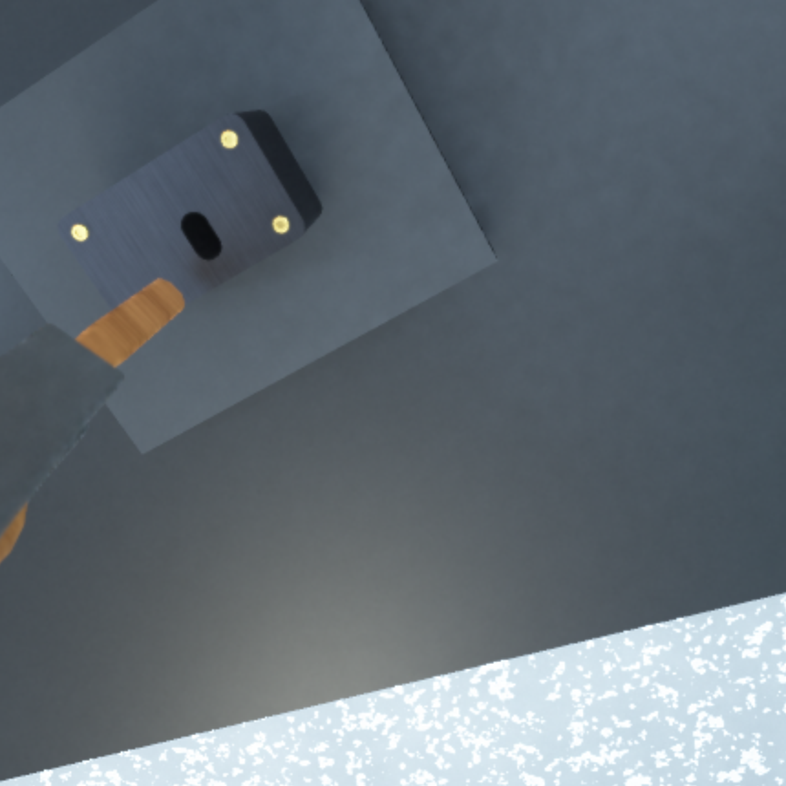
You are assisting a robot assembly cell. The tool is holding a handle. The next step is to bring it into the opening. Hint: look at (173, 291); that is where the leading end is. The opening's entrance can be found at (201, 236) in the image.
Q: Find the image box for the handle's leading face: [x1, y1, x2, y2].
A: [164, 281, 182, 301]

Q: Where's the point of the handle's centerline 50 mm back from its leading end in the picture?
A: (101, 347)

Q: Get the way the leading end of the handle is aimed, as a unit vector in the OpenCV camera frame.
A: [0.04, -0.35, 0.94]

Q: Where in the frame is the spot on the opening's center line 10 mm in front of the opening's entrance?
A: (191, 242)

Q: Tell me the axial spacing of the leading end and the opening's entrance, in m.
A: 0.0105 m

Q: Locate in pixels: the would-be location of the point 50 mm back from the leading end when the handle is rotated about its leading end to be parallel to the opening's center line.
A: (101, 347)

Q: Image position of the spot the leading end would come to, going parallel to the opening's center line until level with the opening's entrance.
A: (184, 282)

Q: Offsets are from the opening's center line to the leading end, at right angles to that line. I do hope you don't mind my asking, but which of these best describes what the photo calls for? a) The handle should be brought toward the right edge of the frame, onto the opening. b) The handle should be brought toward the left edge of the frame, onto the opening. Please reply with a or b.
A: a

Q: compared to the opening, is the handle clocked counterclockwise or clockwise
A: counterclockwise

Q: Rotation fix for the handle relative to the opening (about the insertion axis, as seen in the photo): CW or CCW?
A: CW

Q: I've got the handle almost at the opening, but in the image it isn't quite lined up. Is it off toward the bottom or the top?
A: bottom

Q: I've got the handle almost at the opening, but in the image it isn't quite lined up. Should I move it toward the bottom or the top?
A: top

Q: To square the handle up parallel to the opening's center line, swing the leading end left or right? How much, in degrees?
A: 0.0°

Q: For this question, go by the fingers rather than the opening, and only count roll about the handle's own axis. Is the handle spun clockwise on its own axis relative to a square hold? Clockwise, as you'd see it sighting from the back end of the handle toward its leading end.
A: yes
